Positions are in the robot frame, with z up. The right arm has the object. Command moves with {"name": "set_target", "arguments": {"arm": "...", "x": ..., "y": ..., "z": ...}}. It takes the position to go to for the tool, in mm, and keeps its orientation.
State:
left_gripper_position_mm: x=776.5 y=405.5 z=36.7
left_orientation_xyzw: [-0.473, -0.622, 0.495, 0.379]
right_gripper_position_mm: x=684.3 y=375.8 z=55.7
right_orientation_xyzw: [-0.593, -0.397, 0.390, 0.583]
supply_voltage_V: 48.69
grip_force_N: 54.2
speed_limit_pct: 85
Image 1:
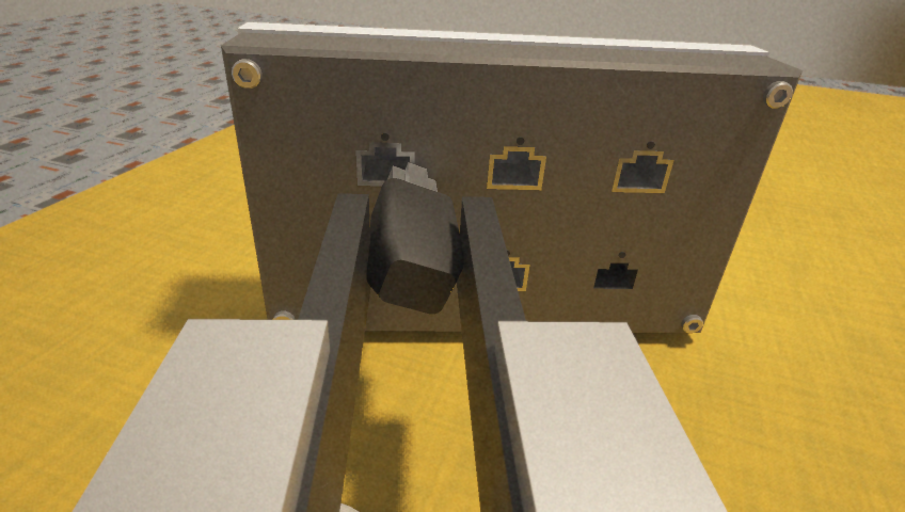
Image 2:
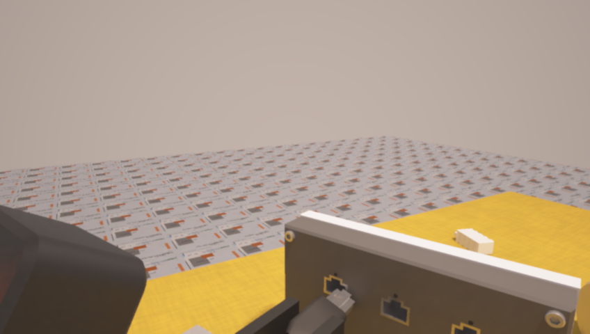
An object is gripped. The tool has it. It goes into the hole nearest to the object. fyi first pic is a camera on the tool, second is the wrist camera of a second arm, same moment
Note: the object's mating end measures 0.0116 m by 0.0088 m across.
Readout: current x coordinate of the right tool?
684.3 mm
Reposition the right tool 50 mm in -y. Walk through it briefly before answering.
Now at x=684.3 y=375.8 z=55.7
Move by x=0.0 y=-50.0 z=0.0
x: 684.3 + 0.0 = 684.3
y: 375.8 - 50.0 = 325.8
z: 55.7 + 0.0 = 55.7
Final answer: {"name": "set_target", "arguments": {"arm": "right", "x": 684.3, "y": 325.8, "z": 55.7}}
